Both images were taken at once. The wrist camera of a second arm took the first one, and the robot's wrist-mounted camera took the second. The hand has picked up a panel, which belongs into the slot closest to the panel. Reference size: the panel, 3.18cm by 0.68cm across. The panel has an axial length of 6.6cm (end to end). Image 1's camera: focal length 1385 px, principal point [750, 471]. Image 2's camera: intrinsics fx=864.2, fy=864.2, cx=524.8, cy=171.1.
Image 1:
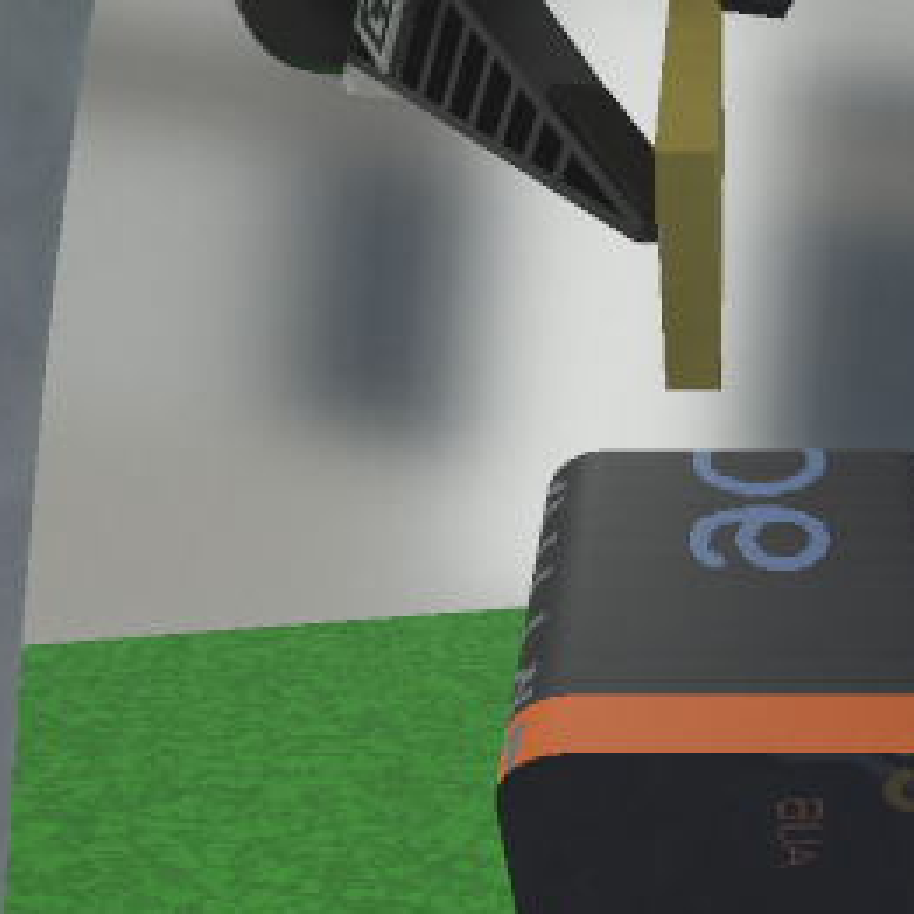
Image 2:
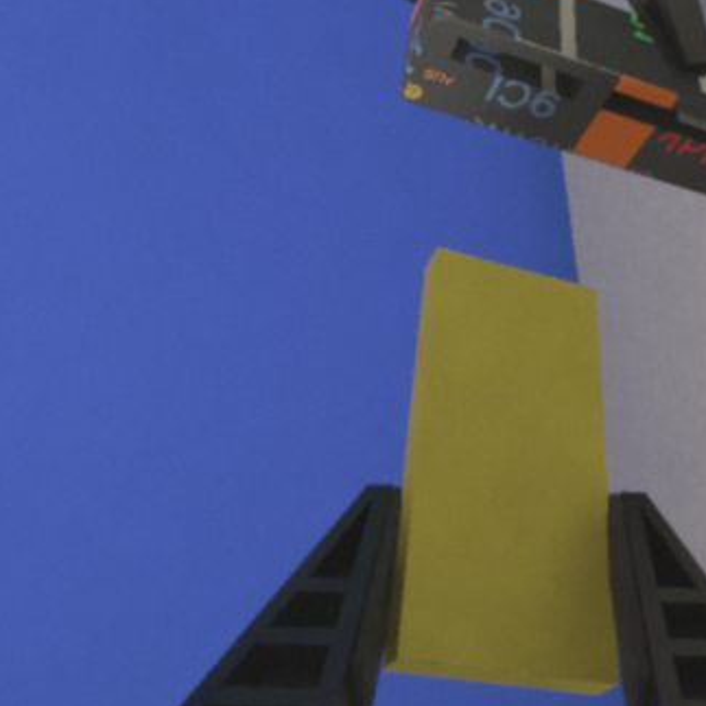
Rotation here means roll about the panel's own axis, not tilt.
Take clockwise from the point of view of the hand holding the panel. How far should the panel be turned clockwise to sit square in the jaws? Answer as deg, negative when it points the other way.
-21
